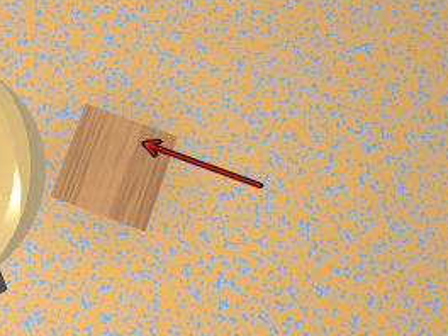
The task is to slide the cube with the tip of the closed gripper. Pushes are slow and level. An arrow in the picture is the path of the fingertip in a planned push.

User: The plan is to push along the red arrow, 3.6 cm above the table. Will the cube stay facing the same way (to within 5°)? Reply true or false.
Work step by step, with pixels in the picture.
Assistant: The push goes from (260, 185) to (144, 143).
In the picture, it goes mostly left.
The center of mass is at (115, 168).
The push's line passes above the center of mass.
Pushing left, above the center of mass, turns it counterclockwise.
Answer: false
